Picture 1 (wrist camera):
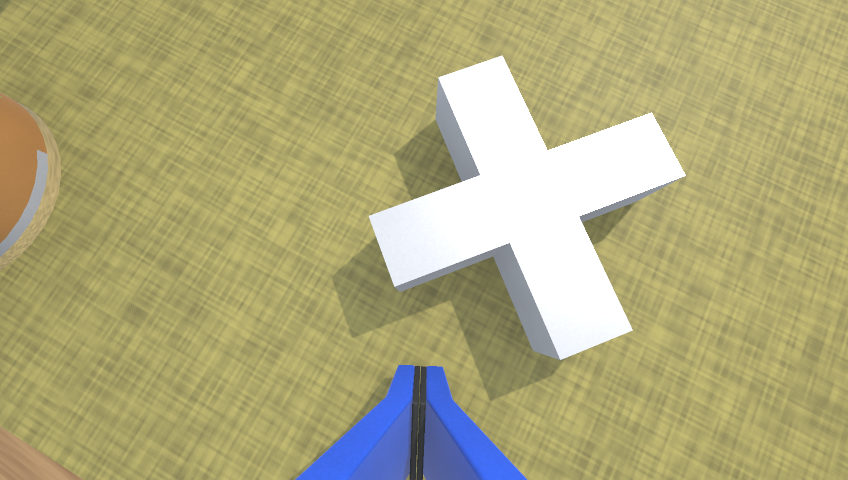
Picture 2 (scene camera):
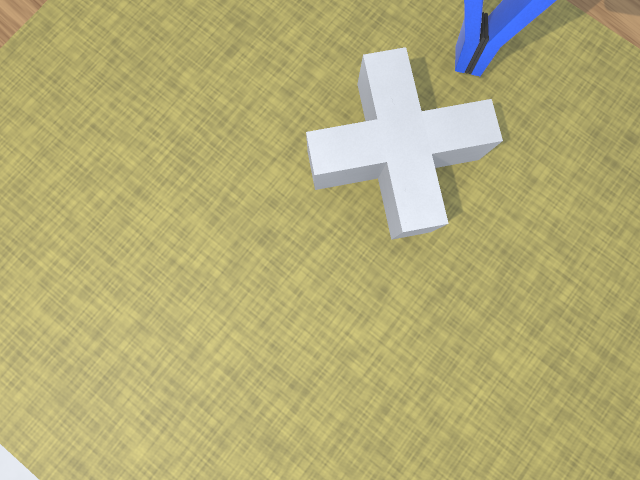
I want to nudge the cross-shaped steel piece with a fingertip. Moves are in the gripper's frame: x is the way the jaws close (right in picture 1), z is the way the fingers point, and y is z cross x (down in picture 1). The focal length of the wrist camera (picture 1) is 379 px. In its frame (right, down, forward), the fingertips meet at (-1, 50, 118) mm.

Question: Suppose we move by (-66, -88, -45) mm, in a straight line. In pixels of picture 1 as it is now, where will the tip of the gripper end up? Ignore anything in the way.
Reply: (10, 33)

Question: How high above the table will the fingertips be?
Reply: 78 mm

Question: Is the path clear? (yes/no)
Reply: yes
